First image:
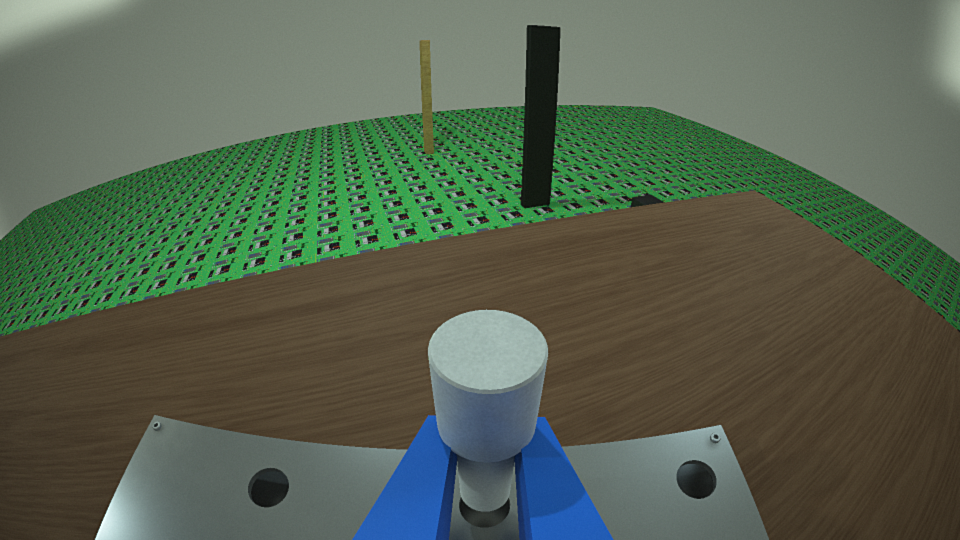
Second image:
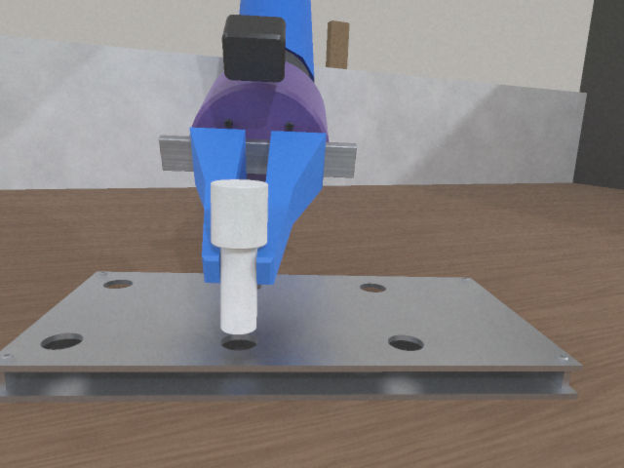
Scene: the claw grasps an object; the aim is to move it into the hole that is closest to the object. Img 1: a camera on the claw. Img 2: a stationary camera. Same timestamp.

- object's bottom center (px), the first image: (485, 489)
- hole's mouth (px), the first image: (484, 504)
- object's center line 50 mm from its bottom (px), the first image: (487, 379)
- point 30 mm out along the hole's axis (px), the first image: (485, 458)
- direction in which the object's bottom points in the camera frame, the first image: [0.00, 0.84, 0.54]
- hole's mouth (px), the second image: (239, 341)
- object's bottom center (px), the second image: (238, 326)
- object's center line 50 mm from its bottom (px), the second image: (239, 207)
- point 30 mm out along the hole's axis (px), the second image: (239, 273)
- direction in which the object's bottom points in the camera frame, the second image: [-0.04, 0.97, 0.23]
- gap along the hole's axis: 7.5 mm
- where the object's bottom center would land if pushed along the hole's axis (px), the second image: (238, 343)
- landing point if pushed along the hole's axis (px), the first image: (484, 499)
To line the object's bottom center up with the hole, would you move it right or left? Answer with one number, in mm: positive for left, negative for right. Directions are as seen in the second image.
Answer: -0.2
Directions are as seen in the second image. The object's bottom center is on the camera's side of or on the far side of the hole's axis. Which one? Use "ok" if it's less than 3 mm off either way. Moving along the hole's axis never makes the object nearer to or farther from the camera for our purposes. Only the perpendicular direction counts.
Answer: ok
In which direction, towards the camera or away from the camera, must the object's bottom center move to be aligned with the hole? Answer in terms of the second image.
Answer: away
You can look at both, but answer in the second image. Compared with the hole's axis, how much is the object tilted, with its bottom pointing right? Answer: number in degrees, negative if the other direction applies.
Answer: 0.1
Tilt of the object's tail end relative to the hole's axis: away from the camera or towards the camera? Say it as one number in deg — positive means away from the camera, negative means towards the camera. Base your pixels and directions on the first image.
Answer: 0.3
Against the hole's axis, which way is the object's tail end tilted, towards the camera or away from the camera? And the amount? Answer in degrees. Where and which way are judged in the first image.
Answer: away, 0.3 degrees
